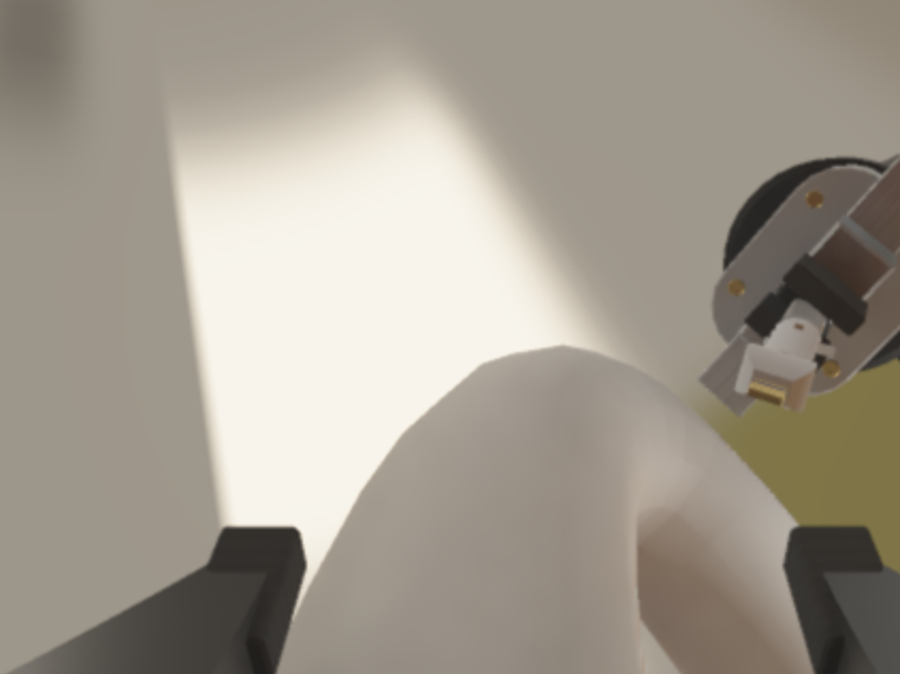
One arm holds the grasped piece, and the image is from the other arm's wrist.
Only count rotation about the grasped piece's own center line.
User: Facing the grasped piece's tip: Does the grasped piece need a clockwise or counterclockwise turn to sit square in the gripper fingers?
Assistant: Clockwise
